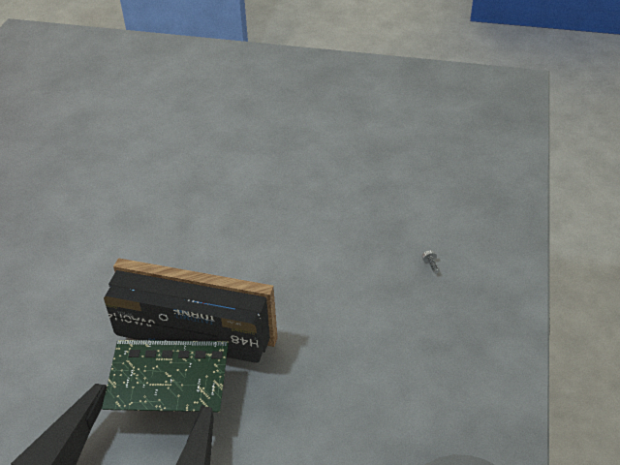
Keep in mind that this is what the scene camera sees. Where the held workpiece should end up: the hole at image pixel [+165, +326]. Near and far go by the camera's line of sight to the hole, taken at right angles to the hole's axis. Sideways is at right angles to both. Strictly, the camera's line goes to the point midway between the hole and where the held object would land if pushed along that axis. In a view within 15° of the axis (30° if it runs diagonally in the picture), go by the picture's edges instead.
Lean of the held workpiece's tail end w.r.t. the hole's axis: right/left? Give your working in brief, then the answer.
Leading end at [172, 341]
50 mm back along its center line: [163, 394]
If it were straight, that would be at [150, 389]
The difference has a component of 14.6 px right
At about 1.24 px/mm, that's 14.6 / 1.24 = 11.8 mm
Its tail end leans asin(11.8 / 50) = 14° that way, so its leading end points left
Final answer: Right

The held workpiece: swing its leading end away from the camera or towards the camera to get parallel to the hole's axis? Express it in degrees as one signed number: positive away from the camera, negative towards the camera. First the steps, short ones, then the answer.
If it were straight, the held workpiece would be seen about 57° from end-on
It's seen about 60° from end-on
Its tail end leans 60 - 57 = 3° away from the camera, so its leading end points towards the camera
Final answer: 3

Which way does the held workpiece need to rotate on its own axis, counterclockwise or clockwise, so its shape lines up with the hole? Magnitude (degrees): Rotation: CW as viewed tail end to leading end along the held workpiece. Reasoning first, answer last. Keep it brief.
Across its leading end, its midline runs from [120, 340] to [225, 342]
Matched to the hole, that would run from [120, 340] to [225, 342]
So it's rolled about 0°
Final answer: 0°

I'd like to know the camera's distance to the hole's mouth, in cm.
69.9 cm

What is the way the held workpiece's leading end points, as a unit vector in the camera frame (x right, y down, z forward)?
[0.04, -0.78, 0.62]

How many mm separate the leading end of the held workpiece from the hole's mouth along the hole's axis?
12.5 mm

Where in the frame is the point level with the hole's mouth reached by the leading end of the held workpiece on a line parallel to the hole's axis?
[178, 329]

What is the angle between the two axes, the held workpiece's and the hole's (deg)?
14°
